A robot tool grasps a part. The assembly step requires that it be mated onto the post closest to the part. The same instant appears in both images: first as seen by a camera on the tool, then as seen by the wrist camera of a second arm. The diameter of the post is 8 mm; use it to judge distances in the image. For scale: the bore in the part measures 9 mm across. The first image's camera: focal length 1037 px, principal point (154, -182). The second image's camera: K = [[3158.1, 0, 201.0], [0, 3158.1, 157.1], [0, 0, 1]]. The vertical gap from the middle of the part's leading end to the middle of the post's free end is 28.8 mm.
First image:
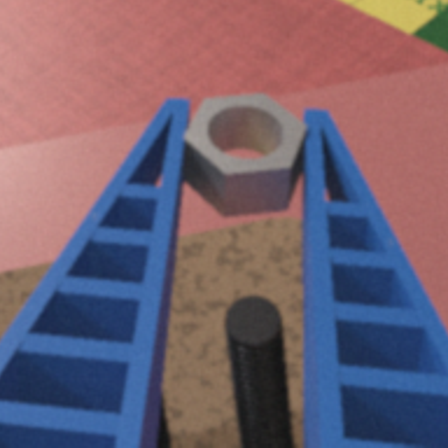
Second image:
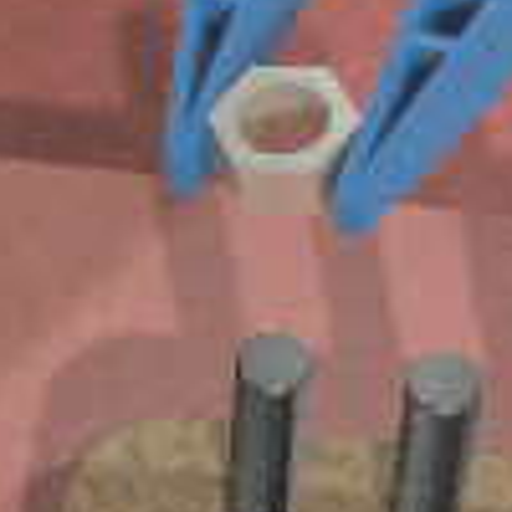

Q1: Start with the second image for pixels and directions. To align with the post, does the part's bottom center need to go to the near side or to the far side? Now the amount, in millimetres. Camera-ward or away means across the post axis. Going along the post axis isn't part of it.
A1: 2.7 mm to the near side
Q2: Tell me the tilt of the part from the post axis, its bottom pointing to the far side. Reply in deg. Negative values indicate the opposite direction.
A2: +1
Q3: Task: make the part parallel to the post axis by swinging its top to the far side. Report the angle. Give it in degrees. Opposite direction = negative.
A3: +1
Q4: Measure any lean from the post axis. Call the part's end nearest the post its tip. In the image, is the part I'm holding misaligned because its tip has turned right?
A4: Yes
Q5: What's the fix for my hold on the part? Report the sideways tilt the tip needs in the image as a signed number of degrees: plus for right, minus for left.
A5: -7°
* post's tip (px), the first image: (252, 318)
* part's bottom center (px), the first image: (243, 175)
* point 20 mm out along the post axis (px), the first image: (240, 212)
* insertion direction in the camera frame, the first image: [0.12, 0.89, 0.45]
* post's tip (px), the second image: (274, 361)
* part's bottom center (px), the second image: (288, 163)
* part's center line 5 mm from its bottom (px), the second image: (284, 130)
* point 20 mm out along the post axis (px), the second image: (285, 241)
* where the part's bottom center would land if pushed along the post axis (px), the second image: (272, 339)
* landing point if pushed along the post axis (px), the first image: (261, 335)
